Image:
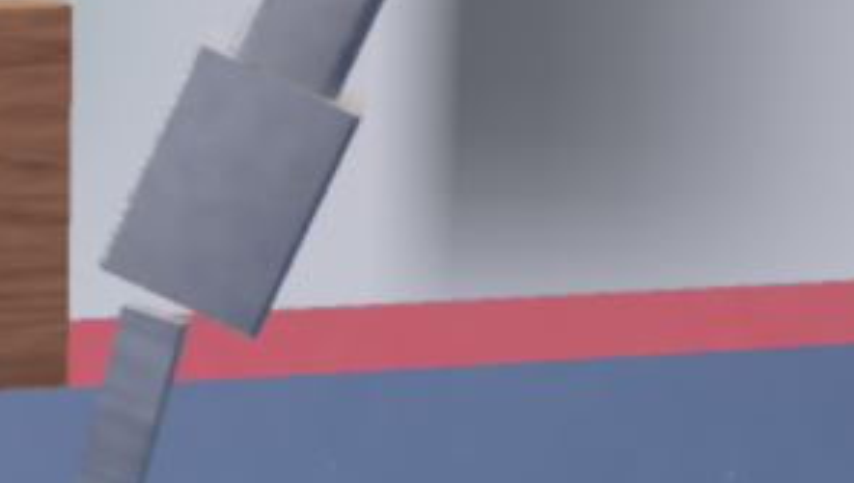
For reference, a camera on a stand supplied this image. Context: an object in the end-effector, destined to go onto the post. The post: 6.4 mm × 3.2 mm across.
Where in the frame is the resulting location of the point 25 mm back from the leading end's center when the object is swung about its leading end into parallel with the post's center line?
(249, 48)
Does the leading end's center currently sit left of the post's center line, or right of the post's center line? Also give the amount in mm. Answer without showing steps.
right, 1.9 mm
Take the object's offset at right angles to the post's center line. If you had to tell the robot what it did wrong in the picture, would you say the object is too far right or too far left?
I'd say it's too far right.
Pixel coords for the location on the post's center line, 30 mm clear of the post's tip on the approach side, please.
(236, 23)
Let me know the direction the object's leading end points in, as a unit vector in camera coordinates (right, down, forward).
[-0.39, 0.85, 0.34]
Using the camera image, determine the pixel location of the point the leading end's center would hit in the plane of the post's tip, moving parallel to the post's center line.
(174, 318)
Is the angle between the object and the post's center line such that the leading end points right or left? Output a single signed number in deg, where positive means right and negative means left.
-9
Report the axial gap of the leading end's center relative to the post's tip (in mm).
3.1 mm
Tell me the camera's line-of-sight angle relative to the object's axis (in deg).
77 degrees
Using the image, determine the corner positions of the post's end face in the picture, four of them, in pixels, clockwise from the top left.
(121, 305), (132, 300), (190, 320), (180, 325)
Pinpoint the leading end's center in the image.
(182, 289)
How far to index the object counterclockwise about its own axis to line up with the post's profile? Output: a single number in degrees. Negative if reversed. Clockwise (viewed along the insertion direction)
-13
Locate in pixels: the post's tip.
(156, 313)
